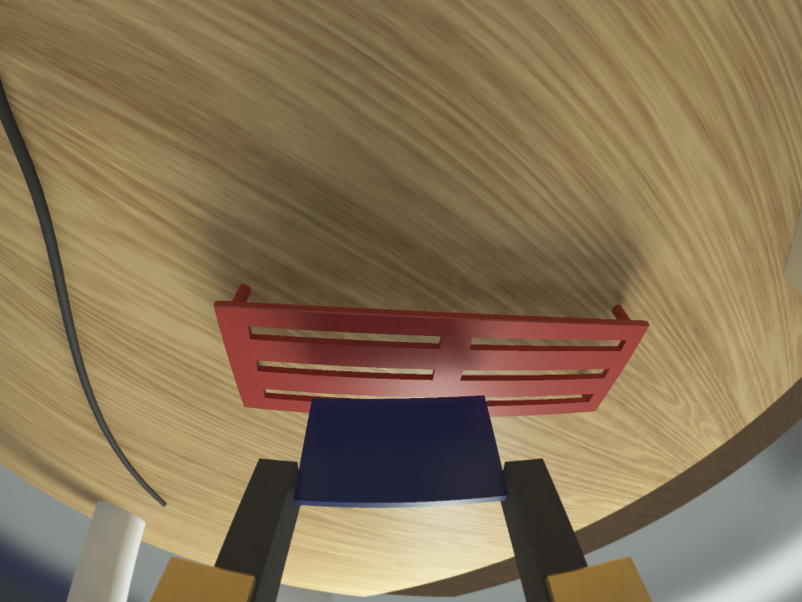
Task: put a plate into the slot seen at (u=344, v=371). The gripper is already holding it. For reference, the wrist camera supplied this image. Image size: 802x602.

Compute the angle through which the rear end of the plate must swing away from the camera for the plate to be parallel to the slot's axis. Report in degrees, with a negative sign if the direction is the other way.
4
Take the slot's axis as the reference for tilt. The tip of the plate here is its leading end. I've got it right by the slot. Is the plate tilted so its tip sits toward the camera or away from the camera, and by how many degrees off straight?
Tip away from the camera, 4°
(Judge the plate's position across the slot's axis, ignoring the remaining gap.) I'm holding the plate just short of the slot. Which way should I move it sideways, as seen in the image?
Left.
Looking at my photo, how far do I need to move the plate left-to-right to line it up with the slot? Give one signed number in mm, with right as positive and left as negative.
-20.0 mm
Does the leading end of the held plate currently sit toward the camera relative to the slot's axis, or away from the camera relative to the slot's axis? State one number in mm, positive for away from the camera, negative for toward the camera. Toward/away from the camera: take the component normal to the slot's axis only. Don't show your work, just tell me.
8.3
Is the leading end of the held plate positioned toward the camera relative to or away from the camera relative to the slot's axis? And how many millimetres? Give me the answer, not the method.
Away, 8.3 mm
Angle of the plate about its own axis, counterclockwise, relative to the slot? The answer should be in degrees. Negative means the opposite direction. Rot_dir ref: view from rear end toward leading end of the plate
5
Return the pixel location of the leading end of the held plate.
(398, 401)
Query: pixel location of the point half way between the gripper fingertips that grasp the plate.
(401, 480)
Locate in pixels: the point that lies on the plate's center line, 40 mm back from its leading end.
(401, 498)
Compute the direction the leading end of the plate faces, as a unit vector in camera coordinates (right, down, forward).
[-0.02, -0.54, 0.84]
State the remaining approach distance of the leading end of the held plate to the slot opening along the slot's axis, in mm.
6.5 mm
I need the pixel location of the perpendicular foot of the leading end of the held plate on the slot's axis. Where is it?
(342, 385)
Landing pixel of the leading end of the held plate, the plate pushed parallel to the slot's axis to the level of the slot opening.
(398, 387)
